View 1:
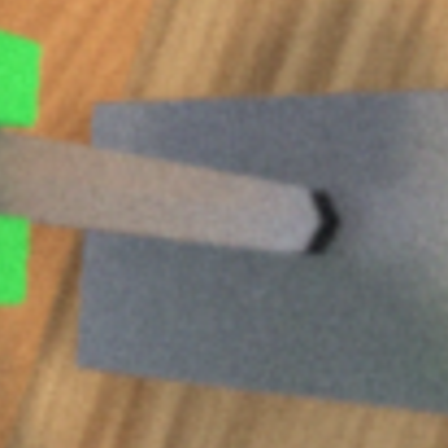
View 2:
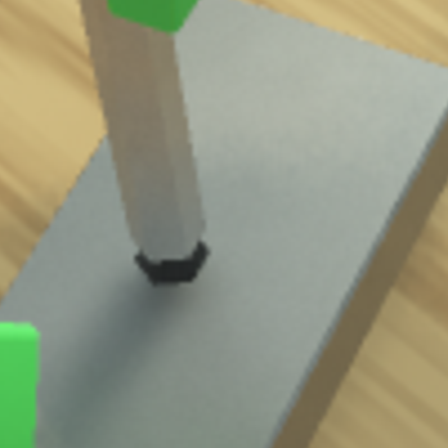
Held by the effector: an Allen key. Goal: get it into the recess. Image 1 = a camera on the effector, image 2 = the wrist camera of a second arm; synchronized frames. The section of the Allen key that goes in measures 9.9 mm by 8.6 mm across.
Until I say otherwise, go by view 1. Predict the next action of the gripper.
It's lined up and straight, so slide it straight in.

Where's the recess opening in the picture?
(310, 222)

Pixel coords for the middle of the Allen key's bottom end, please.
(291, 220)

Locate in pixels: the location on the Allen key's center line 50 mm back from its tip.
(28, 180)

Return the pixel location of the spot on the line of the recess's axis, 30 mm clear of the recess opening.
(169, 204)

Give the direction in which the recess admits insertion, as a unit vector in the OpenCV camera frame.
[0.60, 0.09, 0.80]

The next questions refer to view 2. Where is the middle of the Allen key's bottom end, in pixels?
(168, 235)

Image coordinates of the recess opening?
(172, 255)

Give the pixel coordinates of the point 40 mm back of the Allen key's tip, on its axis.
(129, 32)

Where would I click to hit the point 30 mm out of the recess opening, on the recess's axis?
(144, 116)

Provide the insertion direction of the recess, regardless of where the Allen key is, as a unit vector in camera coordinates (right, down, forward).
[0.03, 0.60, 0.80]

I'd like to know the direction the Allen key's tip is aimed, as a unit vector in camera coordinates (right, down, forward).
[0.03, 0.62, 0.79]

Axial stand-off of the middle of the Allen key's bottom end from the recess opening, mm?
4.6 mm

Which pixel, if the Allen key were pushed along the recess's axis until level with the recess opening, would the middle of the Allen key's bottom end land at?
(172, 255)

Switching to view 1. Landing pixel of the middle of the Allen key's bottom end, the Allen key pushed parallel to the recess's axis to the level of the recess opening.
(310, 222)
